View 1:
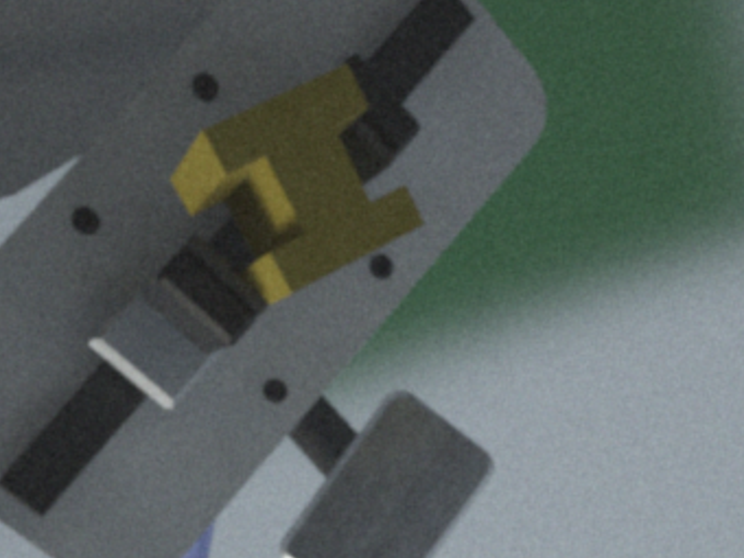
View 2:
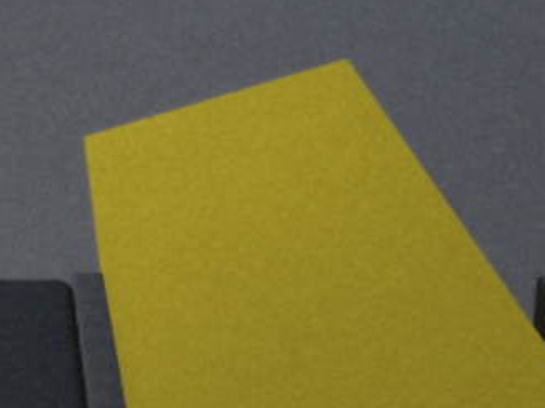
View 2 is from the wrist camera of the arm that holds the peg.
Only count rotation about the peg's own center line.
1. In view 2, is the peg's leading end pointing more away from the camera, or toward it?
Away

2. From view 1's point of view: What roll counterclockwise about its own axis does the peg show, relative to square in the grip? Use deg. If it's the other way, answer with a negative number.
-20
